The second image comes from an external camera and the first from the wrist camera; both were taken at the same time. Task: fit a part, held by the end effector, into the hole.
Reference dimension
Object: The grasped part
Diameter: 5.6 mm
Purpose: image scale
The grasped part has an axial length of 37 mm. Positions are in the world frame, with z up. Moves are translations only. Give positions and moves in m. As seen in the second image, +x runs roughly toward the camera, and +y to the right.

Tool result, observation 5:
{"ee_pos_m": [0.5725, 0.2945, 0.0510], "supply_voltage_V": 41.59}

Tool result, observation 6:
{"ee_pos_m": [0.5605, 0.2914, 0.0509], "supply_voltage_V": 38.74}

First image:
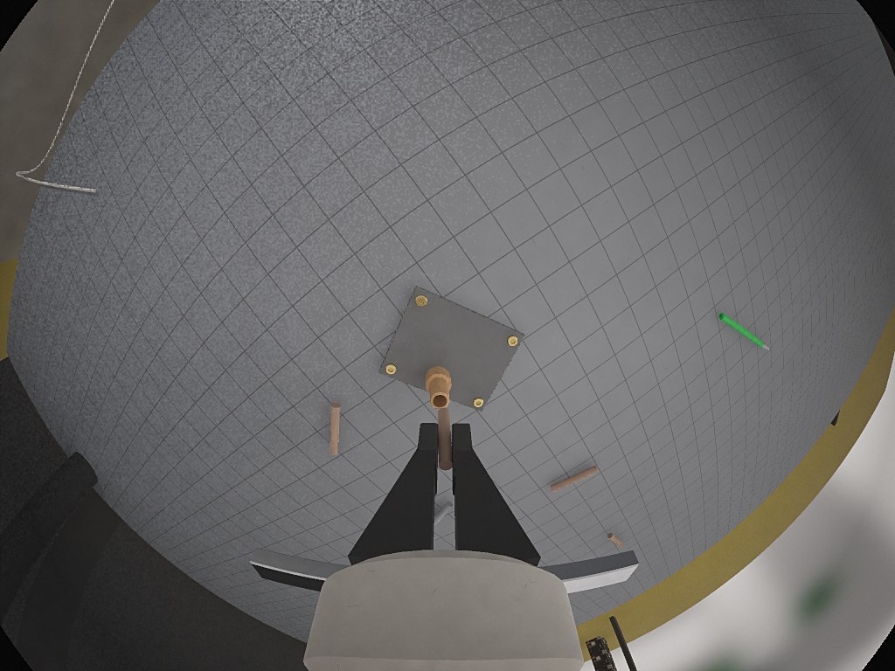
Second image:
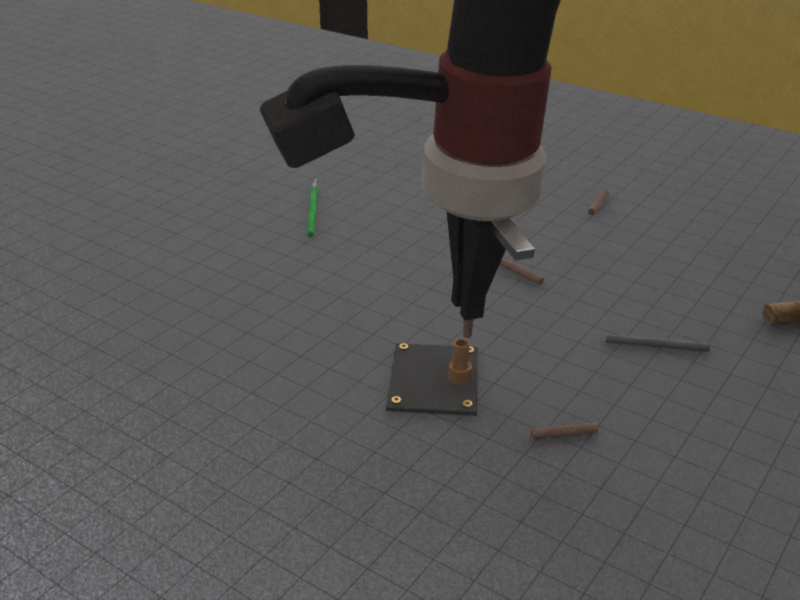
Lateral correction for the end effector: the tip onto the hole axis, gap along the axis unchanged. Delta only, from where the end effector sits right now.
[0.0033, -0.0031, 0.0000]
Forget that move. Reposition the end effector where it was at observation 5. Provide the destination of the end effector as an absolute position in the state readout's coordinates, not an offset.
[0.5725, 0.2945, 0.0510]
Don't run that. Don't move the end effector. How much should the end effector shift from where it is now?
[0.0000, 0.0000, 0.0000]
